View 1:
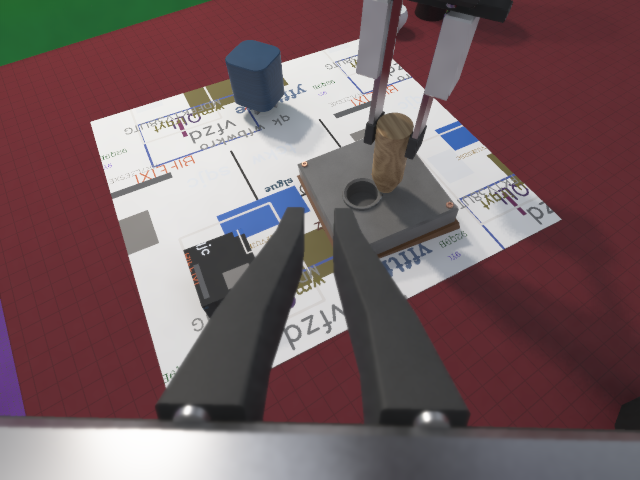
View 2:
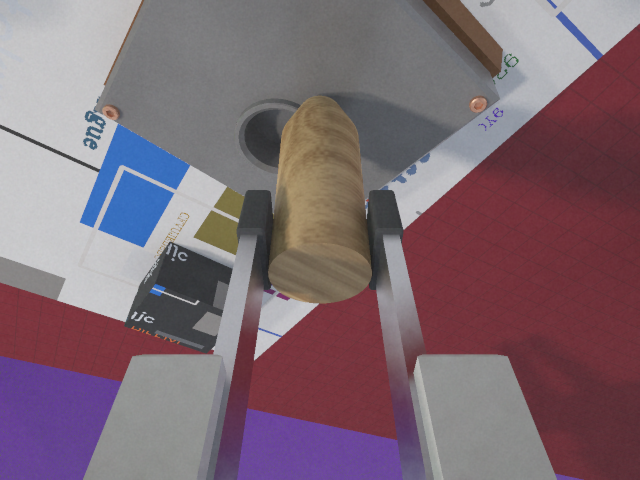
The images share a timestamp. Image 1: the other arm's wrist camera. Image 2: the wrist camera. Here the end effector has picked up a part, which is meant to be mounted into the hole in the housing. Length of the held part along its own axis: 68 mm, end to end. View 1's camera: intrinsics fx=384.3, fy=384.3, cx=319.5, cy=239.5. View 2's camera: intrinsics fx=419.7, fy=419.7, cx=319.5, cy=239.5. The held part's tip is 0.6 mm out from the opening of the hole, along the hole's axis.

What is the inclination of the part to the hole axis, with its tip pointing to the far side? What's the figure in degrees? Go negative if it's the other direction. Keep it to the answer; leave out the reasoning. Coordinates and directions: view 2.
1
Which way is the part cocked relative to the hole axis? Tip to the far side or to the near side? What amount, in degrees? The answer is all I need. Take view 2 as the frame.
Far side, 1°
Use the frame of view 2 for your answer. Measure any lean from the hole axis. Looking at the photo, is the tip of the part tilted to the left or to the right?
To the left.
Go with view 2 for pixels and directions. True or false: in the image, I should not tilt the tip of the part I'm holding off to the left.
True
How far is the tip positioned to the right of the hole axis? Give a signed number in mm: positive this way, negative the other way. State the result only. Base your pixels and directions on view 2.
12.9
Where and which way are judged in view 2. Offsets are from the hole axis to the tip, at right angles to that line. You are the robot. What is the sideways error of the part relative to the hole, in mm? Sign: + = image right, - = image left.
+12.9 mm
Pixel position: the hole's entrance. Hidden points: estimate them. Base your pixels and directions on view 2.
(278, 143)
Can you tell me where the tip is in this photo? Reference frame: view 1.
(385, 185)
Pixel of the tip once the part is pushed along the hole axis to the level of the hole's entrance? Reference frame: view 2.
(320, 114)
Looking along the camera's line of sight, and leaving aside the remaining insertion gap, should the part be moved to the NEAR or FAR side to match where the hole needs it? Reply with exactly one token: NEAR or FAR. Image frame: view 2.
FAR
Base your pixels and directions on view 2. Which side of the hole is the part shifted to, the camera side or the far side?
The camera side, 15.6 mm.
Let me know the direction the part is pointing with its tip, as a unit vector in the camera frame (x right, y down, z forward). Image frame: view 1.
[0.05, 0.48, 0.88]
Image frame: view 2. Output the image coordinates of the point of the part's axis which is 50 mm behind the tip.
(320, 220)
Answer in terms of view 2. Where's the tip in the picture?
(320, 115)
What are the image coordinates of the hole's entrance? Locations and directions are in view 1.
(362, 192)
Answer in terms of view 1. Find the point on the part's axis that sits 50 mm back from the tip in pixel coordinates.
(392, 144)
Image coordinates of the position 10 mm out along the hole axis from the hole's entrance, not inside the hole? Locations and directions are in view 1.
(361, 184)
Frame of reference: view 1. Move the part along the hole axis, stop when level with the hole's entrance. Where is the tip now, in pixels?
(385, 186)
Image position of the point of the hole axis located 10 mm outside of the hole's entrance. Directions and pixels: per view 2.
(275, 160)
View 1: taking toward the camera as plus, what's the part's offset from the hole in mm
-6.1 mm
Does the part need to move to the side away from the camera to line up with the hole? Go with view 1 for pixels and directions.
No
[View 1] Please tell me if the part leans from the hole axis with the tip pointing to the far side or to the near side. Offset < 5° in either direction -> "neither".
neither
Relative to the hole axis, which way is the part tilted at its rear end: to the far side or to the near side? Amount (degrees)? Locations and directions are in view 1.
Near side, 1°
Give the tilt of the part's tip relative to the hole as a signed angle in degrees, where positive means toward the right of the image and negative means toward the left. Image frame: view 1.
-3°
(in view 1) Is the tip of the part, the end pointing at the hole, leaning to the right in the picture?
No
